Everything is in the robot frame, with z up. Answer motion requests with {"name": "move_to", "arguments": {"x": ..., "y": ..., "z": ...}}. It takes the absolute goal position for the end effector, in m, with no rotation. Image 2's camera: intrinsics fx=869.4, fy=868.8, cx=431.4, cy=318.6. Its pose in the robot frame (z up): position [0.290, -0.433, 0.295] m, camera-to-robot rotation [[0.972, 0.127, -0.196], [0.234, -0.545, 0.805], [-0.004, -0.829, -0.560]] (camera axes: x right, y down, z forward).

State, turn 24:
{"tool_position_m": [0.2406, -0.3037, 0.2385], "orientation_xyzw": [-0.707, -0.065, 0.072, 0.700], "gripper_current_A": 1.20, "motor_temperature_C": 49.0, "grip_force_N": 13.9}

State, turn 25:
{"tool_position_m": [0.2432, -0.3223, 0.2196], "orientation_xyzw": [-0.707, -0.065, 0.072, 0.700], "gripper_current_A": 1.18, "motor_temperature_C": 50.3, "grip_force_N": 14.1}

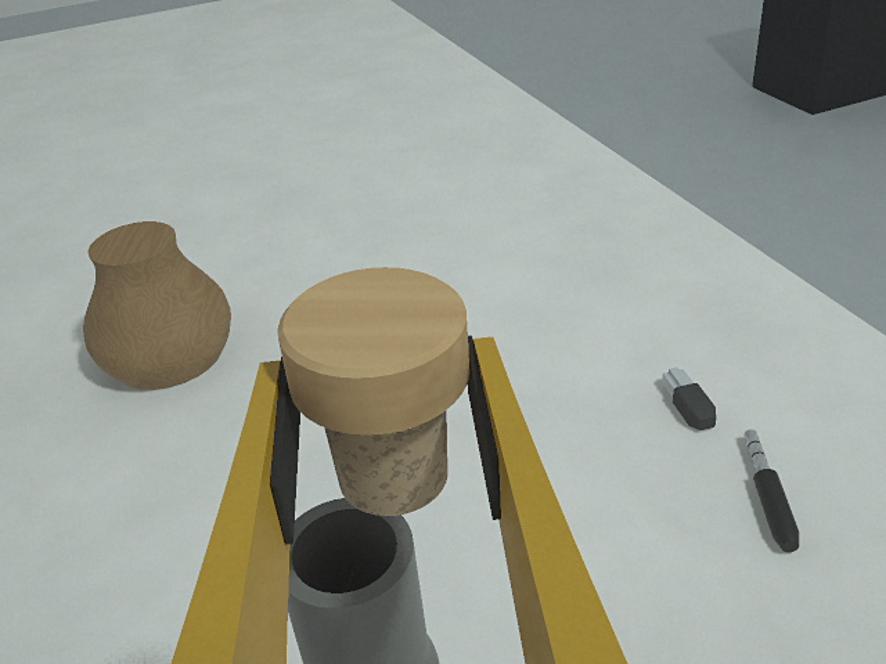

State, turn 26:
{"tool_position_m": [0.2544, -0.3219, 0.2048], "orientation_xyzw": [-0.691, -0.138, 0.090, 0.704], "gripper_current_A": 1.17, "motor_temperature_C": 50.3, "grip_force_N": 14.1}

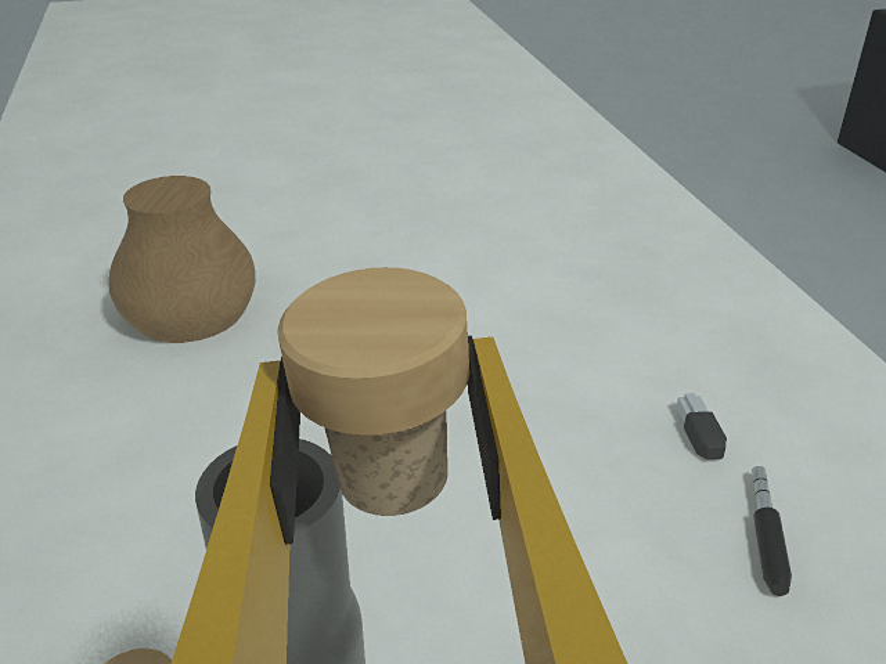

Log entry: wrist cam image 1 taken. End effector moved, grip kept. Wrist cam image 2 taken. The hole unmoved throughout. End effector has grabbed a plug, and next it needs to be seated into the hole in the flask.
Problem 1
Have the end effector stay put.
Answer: {"name": "move_to", "arguments": {"x": 0.2544, "y": -0.3219, "z": 0.2048}}
